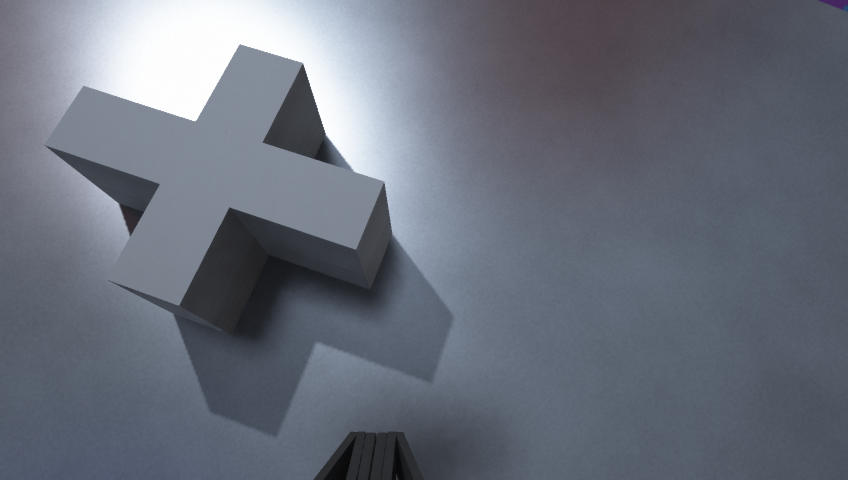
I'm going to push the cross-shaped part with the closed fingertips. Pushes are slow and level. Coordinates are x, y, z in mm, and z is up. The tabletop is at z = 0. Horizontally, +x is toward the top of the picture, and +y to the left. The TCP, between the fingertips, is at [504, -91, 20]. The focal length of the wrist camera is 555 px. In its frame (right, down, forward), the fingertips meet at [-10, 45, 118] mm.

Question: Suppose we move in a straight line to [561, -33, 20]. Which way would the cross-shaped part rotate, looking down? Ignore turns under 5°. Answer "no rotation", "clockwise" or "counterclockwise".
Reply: clockwise

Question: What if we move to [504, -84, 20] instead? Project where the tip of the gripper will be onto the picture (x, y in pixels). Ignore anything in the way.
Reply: [342, 450]

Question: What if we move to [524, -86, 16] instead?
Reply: [357, 357]
